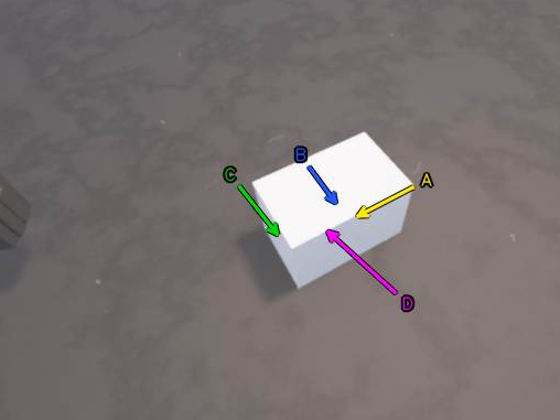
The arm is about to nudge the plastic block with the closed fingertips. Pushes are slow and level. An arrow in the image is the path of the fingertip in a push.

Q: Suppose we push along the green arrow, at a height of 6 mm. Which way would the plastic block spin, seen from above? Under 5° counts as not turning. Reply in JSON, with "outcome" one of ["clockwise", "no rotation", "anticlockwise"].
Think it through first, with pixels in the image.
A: The push goes from (239, 187) to (277, 234).
In the image, it goes mostly down.
The center of mass is at (332, 208). Projected to the push's height, it's at (332, 224).
The push's line passes left of the center of mass.
Pushing down, left of the center of mass, turns it counterclockwise.
Answer: {"outcome": "anticlockwise"}
